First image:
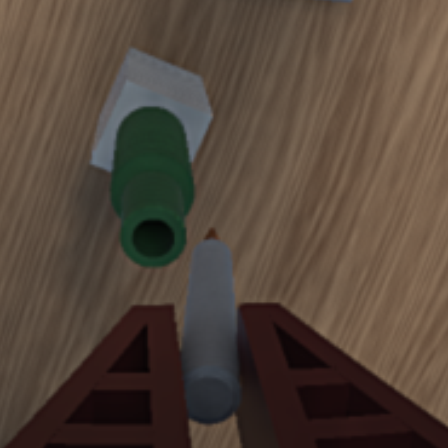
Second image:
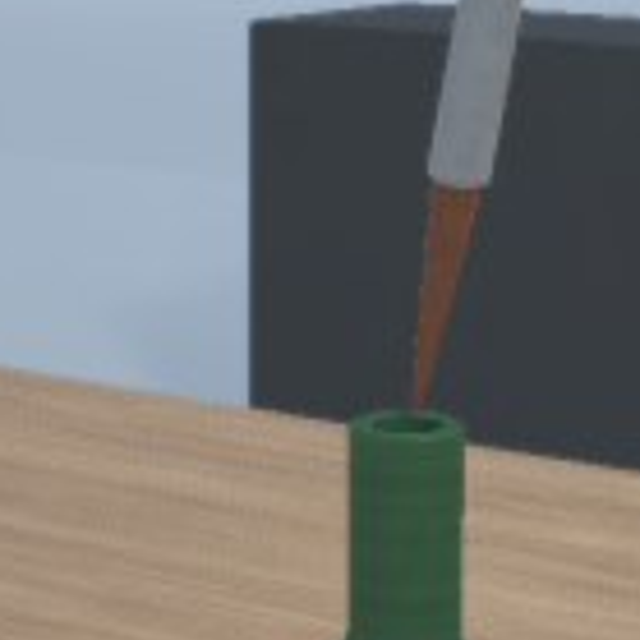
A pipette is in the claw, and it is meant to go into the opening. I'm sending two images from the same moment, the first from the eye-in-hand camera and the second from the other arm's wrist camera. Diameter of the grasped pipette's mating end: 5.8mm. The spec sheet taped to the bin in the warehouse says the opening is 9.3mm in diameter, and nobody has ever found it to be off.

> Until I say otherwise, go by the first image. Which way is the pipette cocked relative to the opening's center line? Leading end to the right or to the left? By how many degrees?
right, 3 deg
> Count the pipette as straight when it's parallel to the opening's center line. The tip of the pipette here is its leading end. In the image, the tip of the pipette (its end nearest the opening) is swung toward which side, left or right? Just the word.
right
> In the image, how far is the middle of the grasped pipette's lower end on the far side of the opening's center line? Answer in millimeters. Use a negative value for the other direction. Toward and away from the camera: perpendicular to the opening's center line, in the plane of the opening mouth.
-3
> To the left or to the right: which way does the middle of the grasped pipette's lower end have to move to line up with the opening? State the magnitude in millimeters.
left, 13 mm
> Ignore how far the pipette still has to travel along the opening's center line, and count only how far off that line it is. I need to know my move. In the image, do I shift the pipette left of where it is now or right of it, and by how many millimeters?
Left of it, 13 mm
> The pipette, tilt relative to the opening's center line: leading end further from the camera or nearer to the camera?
further
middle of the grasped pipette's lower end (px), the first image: (211, 229)
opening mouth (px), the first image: (153, 238)
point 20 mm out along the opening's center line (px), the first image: (154, 272)
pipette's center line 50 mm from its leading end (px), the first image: (210, 288)
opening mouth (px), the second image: (406, 424)
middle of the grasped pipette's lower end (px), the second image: (416, 405)
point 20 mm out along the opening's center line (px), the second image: (409, 265)
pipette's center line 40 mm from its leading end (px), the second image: (477, 72)
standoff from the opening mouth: 6 mm
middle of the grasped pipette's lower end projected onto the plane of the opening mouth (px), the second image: (415, 451)
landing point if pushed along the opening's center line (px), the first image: (210, 221)
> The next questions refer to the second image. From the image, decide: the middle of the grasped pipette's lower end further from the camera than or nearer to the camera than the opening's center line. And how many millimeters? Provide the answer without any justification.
nearer, 13 mm
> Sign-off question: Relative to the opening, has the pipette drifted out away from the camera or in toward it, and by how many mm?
In toward the camera, 13 mm
